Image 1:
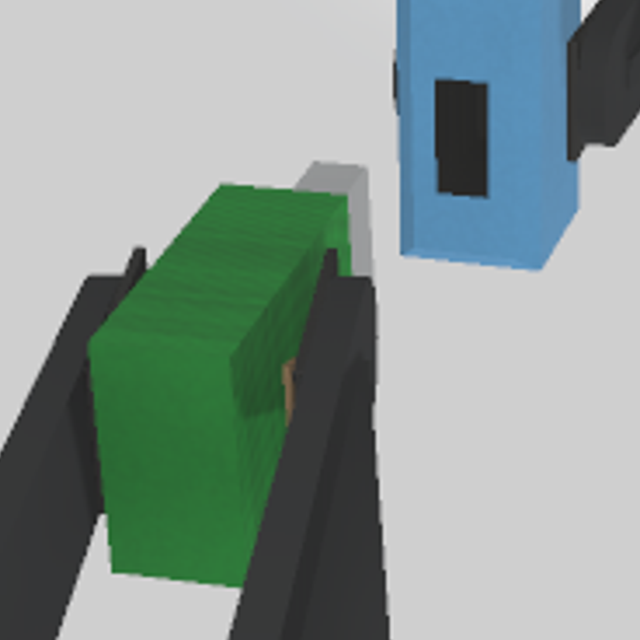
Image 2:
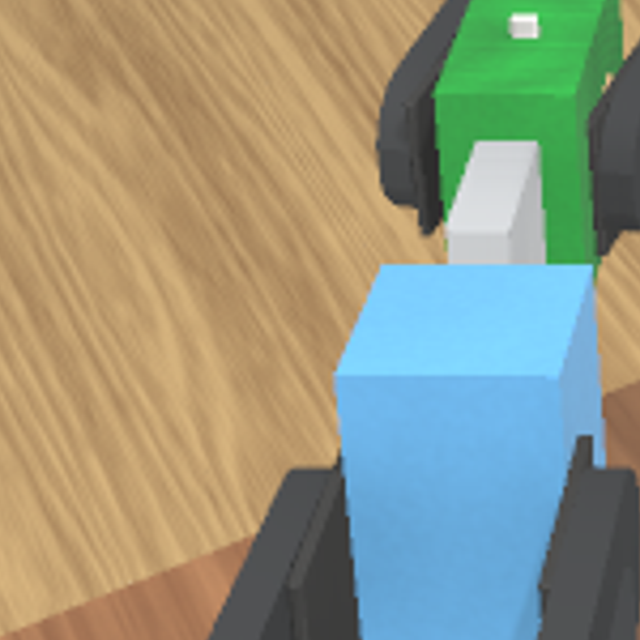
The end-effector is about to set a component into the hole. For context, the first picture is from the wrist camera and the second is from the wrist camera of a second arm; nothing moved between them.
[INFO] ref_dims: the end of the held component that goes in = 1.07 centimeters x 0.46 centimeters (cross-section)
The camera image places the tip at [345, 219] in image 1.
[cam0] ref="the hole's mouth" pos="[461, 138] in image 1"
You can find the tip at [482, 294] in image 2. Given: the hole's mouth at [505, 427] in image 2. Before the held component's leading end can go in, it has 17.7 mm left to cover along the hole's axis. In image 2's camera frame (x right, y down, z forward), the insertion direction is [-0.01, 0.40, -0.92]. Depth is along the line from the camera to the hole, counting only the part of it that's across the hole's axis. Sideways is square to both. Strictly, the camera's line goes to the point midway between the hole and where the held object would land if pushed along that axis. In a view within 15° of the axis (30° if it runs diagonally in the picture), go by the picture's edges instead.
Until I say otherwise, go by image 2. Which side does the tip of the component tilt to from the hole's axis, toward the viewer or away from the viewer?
Away

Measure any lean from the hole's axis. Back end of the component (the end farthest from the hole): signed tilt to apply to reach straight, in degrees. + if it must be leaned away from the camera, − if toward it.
3°

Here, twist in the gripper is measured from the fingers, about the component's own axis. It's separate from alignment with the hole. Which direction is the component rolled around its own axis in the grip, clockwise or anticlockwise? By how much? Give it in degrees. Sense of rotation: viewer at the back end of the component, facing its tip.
1° anticlockwise
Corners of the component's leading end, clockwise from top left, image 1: [317, 161], [367, 166], [374, 276], [324, 271]
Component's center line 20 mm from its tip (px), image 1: [257, 343]
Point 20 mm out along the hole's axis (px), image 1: [389, 234]
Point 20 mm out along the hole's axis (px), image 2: [551, 282]
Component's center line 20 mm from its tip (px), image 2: [527, 157]
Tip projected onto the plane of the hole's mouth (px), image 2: [435, 423]
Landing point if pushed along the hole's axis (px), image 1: [412, 136]

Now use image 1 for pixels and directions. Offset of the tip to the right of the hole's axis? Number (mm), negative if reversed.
-5

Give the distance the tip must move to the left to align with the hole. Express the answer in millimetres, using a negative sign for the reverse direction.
-5
